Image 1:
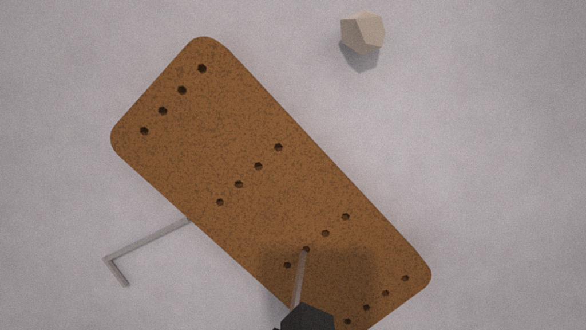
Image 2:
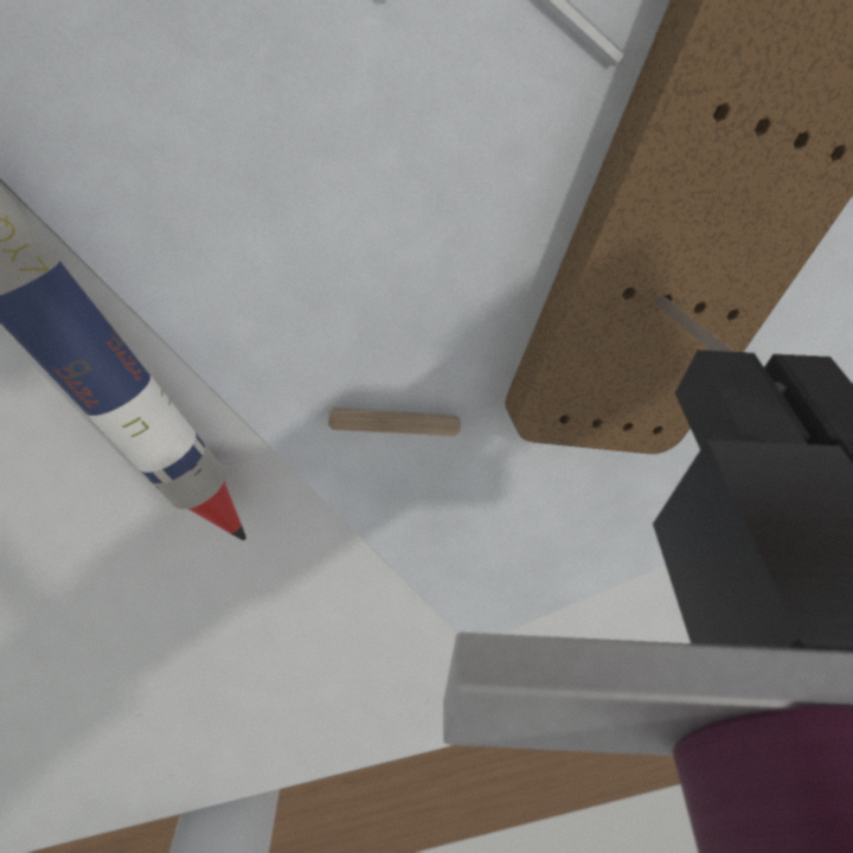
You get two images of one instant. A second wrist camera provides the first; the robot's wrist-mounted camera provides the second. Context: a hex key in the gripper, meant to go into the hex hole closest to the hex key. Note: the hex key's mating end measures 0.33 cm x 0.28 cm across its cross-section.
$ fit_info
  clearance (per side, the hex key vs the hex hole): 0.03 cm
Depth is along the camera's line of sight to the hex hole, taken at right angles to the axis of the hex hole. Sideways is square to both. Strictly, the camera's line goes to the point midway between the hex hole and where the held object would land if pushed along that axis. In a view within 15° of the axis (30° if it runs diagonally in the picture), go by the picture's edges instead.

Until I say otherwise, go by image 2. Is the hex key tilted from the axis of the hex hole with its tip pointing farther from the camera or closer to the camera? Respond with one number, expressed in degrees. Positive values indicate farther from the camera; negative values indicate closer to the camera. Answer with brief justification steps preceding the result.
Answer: If it were straight, the hex key would be seen about 41° from end-on
It's seen about 33° from end-on
Its back end leans 41 - 33 = 8° closer to the camera, so its tip points farther from the camera
Answer: +8

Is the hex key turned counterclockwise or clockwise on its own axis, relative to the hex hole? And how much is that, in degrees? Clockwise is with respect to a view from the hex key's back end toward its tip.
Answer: Unclear from this view: somewhere between 6° counterclockwise and 37° counterclockwise. A closer look or another angle would help.

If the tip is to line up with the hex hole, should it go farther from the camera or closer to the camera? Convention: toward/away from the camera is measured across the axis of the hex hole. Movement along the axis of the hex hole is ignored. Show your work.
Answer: Image 2: tip at (661, 300), hex hole at (665, 301)
Image 1: tip at (303, 252), hex hole at (306, 249)
Let g be the gap along the axis, d the offset away from image 2's camera, and s the offset downward in image 2
s ≈ 0.6 mm
In image 2 it looks -1.0 mm out along the axis: 0.67 g + 0.75 d = -1.0
In image 1 it looks -1.3 mm across the axis (right is positive): 0.94 d + 0.33 s = -1.3
Solving: g = 0.3 mm, d = -1.6 mm
Answer: farther
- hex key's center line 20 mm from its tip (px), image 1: (298, 283)
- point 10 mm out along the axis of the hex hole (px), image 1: (307, 262)
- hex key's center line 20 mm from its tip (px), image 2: (696, 330)
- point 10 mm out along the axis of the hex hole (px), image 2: (686, 317)
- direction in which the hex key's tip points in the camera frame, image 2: [-0.05, -0.56, 0.83]
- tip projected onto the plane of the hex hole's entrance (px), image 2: (660, 300)
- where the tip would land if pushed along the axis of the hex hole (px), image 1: (303, 252)

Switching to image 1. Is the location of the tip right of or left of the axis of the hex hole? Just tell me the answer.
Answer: left

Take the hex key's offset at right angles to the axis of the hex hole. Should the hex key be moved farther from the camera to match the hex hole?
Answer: No

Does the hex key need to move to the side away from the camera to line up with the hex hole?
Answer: No
